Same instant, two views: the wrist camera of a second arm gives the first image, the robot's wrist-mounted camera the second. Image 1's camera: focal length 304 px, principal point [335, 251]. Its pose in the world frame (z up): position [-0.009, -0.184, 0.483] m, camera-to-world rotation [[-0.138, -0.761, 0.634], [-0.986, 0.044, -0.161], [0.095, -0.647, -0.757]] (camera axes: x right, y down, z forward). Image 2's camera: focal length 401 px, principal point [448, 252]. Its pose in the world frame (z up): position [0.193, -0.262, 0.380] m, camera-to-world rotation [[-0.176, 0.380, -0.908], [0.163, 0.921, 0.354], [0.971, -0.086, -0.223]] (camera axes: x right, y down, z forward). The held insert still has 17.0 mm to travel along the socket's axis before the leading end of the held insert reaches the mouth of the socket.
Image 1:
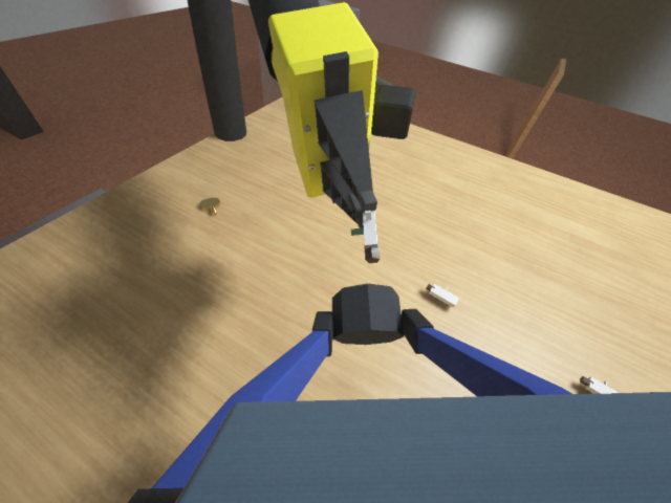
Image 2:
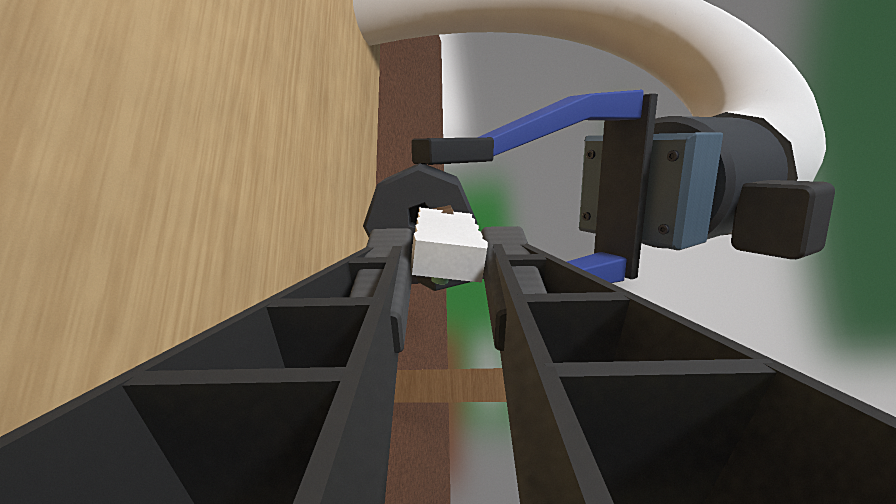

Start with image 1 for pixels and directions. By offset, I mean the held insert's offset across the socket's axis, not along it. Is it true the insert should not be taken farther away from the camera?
No
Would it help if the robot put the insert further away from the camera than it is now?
Yes
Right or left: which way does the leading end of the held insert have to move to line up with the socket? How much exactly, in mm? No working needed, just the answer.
left, 3.1 mm
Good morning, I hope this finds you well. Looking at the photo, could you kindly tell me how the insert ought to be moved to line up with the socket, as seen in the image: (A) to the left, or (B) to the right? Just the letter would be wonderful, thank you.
A
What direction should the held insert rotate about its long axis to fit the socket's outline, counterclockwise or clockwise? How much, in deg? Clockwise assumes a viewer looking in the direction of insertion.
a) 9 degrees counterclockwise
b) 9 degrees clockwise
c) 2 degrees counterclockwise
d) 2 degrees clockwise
a
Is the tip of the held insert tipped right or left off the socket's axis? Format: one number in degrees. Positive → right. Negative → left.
0
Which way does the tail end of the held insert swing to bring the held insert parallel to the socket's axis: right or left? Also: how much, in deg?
0 degrees
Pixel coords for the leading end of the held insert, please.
[372, 260]
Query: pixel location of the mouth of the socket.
[370, 294]
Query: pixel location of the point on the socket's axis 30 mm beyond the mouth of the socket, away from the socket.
[366, 246]
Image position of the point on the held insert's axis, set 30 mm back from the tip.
[368, 215]
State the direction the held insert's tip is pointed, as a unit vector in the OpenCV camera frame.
[0.02, 0.89, -0.46]
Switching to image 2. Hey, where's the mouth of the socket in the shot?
[420, 216]
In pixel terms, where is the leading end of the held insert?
[443, 219]
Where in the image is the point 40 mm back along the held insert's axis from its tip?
[449, 260]
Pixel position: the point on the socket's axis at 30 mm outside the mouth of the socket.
[415, 239]
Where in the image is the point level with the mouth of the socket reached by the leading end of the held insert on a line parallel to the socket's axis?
[442, 209]
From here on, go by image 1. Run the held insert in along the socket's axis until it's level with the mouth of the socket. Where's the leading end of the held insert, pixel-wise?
[375, 289]
